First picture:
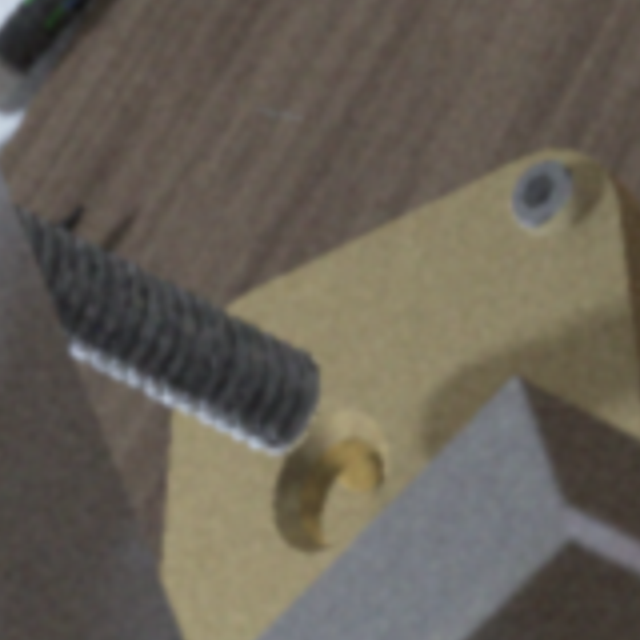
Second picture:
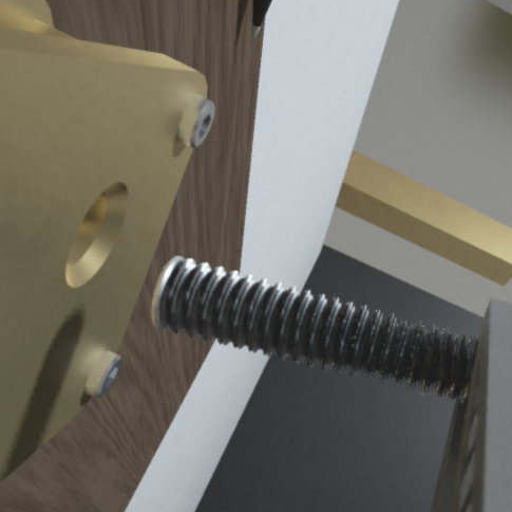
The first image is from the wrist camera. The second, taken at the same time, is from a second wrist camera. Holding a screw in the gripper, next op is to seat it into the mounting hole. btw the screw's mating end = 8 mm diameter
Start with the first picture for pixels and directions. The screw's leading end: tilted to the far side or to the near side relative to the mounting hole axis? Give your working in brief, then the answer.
If it were straight, the screw would be seen about 53° from end-on
It's seen about 59° from end-on
Its back end leans 59 - 53 = 6° to the far side, so its leading end points to the near side
Answer: Near side
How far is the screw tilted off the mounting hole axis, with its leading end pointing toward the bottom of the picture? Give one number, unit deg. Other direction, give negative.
-8
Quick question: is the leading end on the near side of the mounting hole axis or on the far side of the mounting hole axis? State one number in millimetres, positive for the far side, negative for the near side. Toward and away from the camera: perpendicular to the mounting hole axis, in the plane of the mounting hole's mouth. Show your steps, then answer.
The first picture: leading end at (292, 404), mounting hole at (328, 480)
The second picture: leading end at (166, 291), mounting hole at (98, 235)
Let g be the gap along the axis, d the offset away from the first picture's camera, and s the offset downward in the first picture
s ≈ -2.9 mm
In the first picture it looks 4.8 mm out along the axis: 0.78 g + 0.62 d + 0.01 s = 4.8
In the second picture it looks 2.5 mm across the axis (down is positive): -0.91 d - 0.41 s = 2.5
Solving: g = 7.3 mm, d = -1.4 mm
Answer: -1.4
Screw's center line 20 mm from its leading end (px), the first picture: (67, 291)
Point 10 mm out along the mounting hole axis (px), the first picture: (235, 413)
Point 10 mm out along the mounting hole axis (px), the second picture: (199, 278)
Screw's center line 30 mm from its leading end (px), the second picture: (450, 365)
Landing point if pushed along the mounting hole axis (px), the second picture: (93, 260)
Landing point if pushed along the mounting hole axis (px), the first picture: (360, 454)
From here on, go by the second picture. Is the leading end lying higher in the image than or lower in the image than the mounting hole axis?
Lower
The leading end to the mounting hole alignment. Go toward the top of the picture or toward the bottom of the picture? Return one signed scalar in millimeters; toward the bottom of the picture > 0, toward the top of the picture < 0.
-2.5
